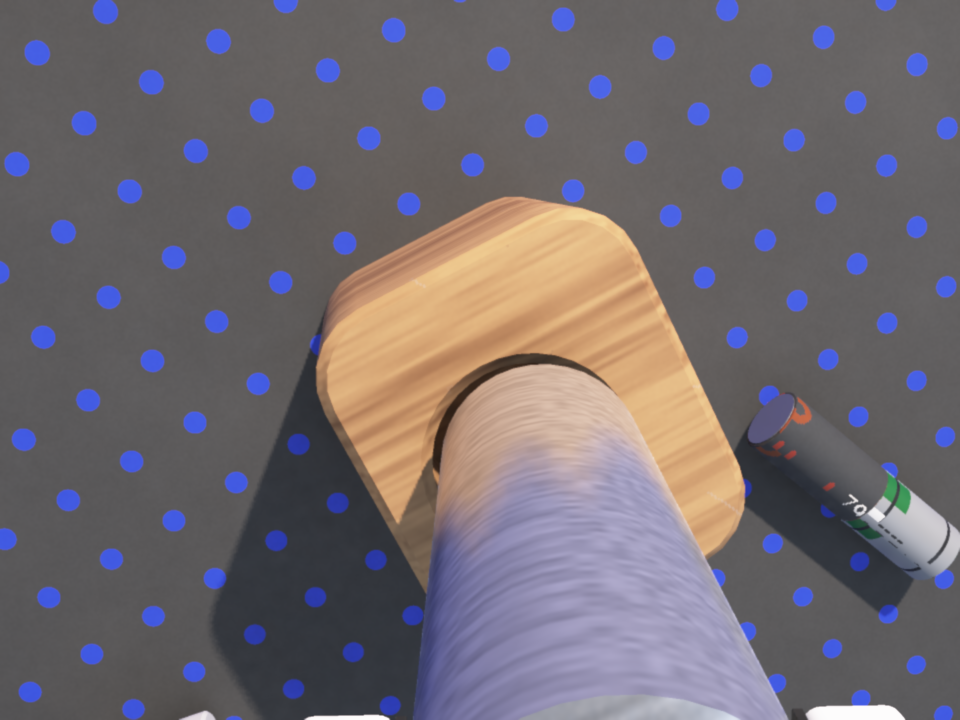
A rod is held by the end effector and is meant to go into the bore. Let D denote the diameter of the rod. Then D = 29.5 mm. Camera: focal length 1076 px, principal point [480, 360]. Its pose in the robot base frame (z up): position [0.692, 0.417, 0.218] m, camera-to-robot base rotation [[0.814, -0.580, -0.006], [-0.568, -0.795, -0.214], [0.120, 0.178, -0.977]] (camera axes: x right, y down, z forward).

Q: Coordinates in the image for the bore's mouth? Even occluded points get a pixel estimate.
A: [529, 460]
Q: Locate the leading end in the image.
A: [542, 462]
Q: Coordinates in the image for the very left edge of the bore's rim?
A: [433, 463]
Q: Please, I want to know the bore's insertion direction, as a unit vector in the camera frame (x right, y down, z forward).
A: [-0.12, -0.18, 0.98]
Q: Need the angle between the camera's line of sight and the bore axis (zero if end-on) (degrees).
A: 18 degrees
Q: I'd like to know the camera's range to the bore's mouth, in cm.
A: 16.8 cm
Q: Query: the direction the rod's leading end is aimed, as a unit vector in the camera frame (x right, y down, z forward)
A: [0.00, -0.22, 0.98]
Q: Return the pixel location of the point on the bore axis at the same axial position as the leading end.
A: [539, 476]
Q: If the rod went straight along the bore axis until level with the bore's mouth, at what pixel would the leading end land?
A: [531, 446]
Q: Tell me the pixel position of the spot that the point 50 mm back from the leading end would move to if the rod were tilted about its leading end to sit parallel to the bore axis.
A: [629, 596]
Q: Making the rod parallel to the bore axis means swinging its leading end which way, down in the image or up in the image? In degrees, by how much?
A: Down, 2 degrees
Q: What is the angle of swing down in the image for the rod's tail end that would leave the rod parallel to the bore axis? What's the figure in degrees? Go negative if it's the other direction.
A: -2
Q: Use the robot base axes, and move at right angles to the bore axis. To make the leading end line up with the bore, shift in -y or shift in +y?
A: -y
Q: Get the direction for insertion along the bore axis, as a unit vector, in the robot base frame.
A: [0.00, 0.00, -1.00]
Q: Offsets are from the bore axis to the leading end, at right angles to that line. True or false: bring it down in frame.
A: True
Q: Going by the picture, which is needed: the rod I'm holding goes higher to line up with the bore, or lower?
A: lower
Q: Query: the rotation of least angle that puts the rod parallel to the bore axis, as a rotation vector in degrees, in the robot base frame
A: [2, 7, 0]
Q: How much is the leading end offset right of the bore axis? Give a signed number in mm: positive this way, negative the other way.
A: 0
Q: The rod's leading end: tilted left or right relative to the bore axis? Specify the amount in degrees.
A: Right, 7 degrees
